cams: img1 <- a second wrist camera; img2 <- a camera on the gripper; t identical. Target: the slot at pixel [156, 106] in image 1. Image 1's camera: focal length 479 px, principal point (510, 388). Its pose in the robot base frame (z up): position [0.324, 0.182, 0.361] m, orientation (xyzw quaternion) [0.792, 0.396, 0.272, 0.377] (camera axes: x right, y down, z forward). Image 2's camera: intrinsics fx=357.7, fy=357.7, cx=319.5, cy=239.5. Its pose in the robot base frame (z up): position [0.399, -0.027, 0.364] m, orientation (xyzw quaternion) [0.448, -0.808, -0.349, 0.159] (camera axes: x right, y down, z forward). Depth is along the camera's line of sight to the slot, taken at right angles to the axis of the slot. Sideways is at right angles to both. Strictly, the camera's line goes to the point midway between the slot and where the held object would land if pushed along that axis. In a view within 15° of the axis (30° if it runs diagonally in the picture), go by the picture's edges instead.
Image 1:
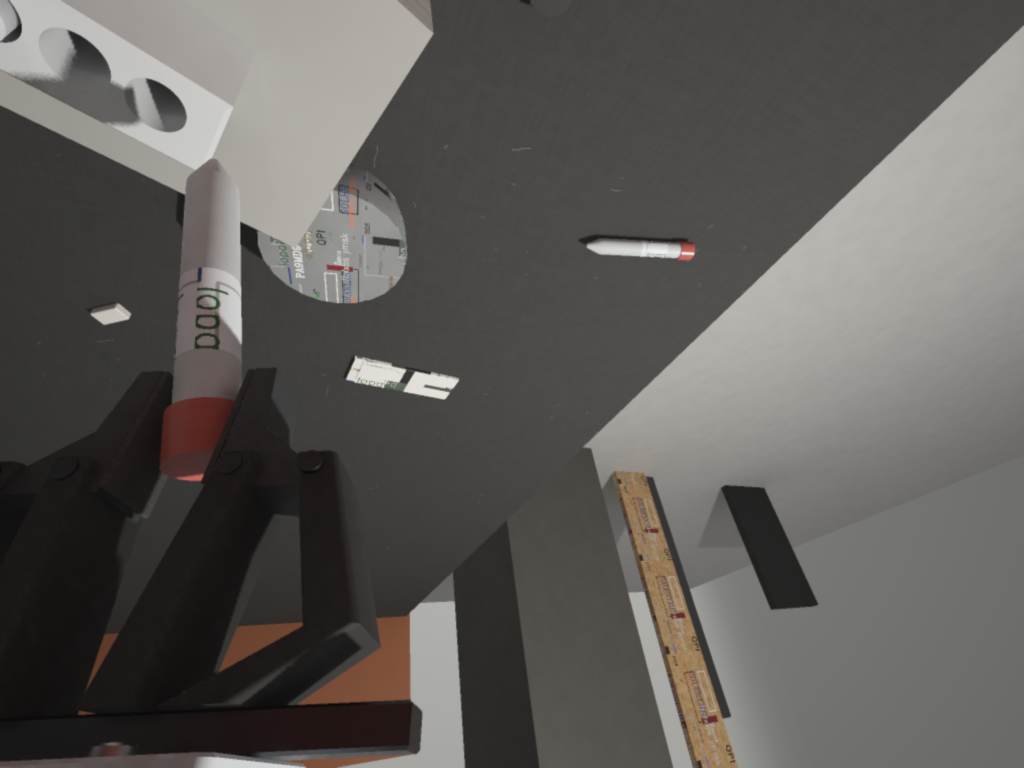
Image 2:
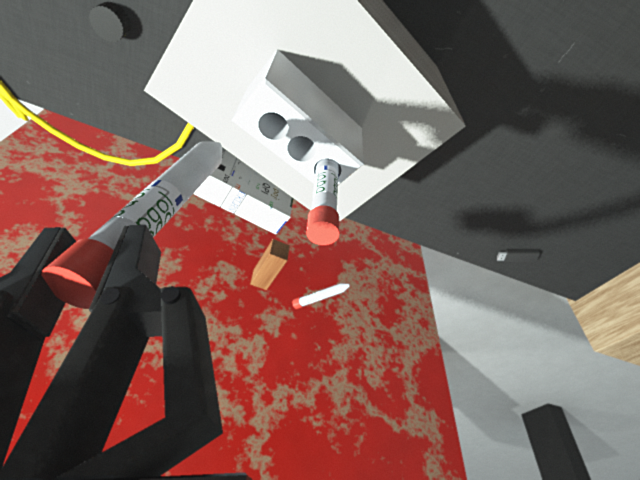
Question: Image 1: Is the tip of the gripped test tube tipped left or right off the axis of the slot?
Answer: Left
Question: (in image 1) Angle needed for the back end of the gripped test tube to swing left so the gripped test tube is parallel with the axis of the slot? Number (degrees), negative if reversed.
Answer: +10
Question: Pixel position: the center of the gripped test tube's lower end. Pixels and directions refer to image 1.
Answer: (214, 163)
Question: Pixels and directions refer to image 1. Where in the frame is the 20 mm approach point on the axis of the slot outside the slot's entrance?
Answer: (138, 136)
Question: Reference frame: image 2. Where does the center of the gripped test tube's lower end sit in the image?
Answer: (218, 145)
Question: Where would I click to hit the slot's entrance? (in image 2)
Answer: (273, 126)
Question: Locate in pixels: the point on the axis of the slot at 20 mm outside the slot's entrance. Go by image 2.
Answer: (267, 144)
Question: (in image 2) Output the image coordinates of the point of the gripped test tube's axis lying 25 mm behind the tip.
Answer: (196, 166)
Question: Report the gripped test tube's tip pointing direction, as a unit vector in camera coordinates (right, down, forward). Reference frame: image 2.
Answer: [0.19, -0.60, 0.78]
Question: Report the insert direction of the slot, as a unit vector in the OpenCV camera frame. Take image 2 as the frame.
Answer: [0.06, -0.71, 0.71]
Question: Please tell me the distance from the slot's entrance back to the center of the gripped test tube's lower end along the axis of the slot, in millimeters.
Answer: 29.8
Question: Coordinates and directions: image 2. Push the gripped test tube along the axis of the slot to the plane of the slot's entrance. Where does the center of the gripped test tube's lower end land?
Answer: (232, 117)
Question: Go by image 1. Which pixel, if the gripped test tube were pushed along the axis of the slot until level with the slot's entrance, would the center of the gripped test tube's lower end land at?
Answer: (232, 116)
